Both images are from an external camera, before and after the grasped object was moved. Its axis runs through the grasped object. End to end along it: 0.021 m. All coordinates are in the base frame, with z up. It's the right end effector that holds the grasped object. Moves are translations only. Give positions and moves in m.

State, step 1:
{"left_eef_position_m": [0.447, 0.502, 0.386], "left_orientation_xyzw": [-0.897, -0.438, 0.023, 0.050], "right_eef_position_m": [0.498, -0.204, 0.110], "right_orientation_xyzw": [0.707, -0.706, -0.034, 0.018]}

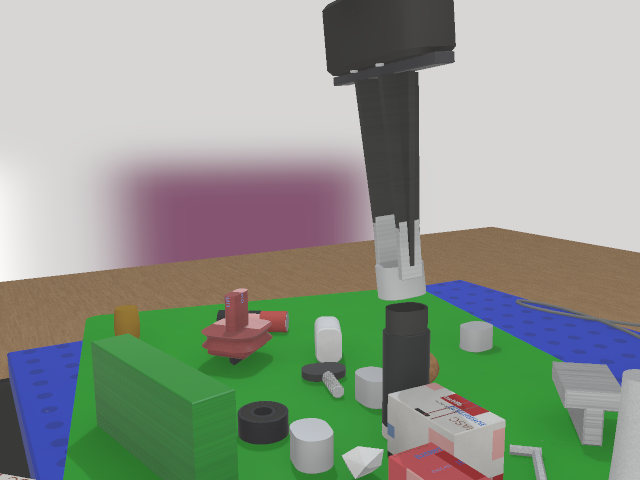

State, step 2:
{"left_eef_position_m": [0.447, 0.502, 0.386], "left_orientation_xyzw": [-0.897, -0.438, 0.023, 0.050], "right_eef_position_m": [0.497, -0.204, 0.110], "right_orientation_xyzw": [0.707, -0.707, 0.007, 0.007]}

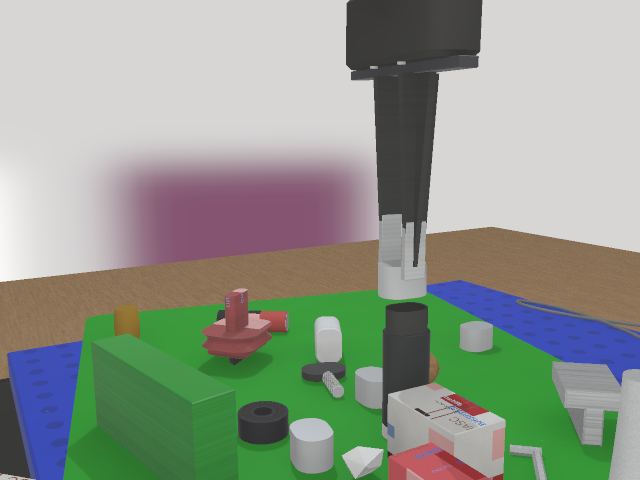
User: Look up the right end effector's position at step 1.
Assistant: [0.498, -0.204, 0.110]
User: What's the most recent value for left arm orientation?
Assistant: [-0.897, -0.438, 0.023, 0.050]
